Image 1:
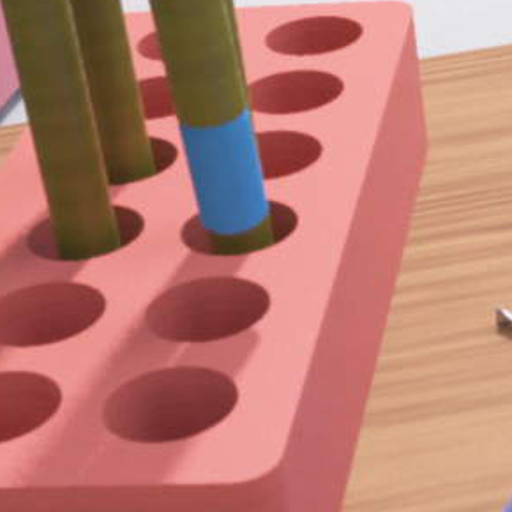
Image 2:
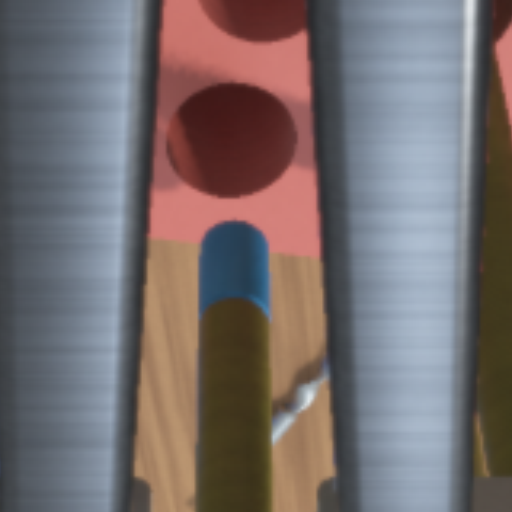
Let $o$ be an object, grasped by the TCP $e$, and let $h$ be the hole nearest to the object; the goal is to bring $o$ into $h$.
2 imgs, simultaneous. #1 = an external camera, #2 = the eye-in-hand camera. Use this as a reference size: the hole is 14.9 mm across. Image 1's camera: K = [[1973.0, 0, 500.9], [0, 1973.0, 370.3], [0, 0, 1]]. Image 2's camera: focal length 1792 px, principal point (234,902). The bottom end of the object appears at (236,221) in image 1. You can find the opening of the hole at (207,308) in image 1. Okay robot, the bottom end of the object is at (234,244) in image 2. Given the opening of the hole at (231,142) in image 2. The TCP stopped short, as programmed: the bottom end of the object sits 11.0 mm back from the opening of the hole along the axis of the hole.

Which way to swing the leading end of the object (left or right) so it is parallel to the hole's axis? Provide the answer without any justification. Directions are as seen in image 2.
Left
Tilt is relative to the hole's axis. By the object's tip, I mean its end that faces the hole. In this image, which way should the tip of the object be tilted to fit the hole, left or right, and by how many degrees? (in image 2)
Left, 2.6 degrees
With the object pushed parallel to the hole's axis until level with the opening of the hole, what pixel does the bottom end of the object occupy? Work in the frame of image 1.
(250,304)
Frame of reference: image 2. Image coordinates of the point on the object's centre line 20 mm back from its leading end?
(234,364)
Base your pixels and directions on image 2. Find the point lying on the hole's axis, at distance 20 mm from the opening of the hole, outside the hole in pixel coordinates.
(240,261)
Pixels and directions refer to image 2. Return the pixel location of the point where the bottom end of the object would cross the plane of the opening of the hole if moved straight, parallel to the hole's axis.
(229,180)
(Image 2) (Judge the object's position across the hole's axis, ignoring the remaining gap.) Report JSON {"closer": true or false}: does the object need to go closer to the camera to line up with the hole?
{"closer": true}
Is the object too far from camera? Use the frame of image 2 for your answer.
Yes
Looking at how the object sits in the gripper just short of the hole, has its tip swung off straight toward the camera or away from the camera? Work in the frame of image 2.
Its tip has swung 2.4° away from the camera.
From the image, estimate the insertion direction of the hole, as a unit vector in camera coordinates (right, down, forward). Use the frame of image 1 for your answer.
[0.08, 0.84, 0.54]
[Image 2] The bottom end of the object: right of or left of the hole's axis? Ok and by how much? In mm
0.5 mm left
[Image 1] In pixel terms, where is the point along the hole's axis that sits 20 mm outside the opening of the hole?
(178,154)
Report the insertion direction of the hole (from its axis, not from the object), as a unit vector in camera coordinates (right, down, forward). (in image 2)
[-0.05, -0.86, 0.52]
